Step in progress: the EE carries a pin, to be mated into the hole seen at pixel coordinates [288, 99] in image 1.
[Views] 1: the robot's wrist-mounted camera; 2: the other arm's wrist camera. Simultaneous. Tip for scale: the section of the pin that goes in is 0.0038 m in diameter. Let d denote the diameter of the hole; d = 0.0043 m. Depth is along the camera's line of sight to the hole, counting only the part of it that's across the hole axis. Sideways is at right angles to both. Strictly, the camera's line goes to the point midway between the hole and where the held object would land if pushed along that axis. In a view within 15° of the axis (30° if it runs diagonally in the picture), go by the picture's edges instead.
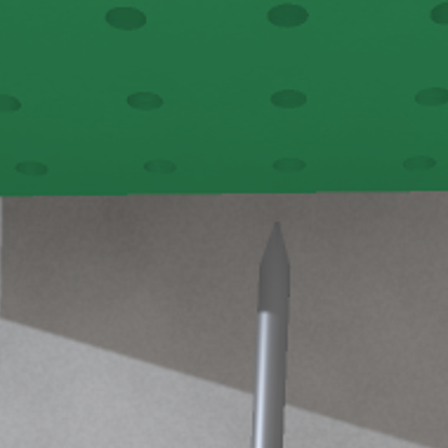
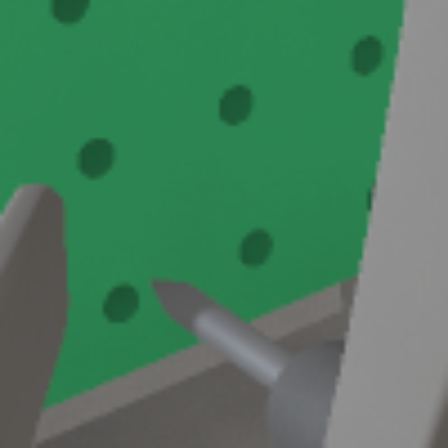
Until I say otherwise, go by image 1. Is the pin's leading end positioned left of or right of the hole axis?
Left
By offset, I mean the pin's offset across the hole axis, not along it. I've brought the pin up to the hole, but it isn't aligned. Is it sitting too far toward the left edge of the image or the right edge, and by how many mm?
The left edge, 1.4 mm
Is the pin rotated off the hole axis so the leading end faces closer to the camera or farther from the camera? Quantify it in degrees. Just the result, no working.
1 degree farther
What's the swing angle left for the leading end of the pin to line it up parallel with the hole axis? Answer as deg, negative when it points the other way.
3
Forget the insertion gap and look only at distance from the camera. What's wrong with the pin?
Too far from the camera.
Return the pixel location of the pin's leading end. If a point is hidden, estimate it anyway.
[277, 222]
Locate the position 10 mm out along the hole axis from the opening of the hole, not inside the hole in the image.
[288, 181]
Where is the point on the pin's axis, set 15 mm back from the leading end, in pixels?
[271, 340]
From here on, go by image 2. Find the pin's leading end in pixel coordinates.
[153, 281]
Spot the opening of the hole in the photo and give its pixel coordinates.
[96, 158]
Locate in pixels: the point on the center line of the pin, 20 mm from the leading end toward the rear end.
[256, 354]
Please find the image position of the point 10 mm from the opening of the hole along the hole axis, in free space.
[147, 188]
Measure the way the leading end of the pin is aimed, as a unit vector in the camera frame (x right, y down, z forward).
[-0.55, -0.33, 0.76]
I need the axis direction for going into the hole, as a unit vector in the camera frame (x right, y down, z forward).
[-0.59, -0.33, 0.74]
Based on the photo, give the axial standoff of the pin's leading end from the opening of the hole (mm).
10.8
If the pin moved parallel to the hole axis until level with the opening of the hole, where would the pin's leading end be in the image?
[98, 246]
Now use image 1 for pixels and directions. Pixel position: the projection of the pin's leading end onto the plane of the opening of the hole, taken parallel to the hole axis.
[276, 138]
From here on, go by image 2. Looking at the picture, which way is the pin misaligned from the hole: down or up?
Down
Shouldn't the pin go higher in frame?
Yes
